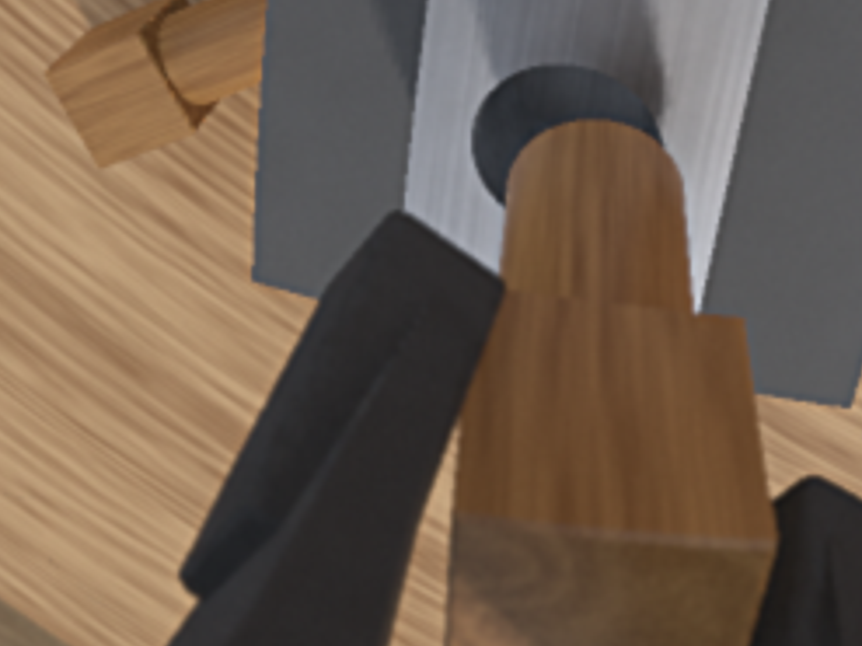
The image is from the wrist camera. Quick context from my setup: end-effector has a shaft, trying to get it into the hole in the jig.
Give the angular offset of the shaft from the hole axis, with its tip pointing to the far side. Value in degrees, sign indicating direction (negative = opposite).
-3
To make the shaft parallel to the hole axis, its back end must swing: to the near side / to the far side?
Near side
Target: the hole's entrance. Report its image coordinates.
(567, 152)
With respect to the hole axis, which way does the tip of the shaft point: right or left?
Left
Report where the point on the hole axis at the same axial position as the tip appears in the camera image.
(557, 187)
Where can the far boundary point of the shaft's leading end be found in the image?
(579, 251)
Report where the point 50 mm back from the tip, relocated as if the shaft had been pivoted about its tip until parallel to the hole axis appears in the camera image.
(517, 547)
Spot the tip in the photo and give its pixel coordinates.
(596, 190)
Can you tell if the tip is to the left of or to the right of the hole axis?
Right
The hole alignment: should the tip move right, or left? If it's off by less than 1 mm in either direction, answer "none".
Left
